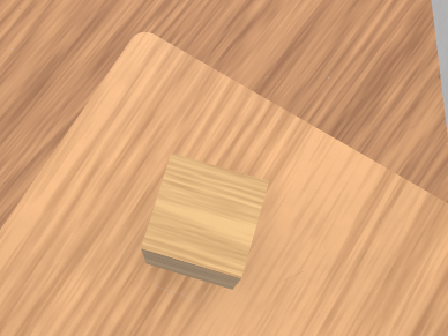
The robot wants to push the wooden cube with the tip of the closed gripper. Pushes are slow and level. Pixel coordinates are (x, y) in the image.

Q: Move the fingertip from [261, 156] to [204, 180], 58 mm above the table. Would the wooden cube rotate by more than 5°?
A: Yes.
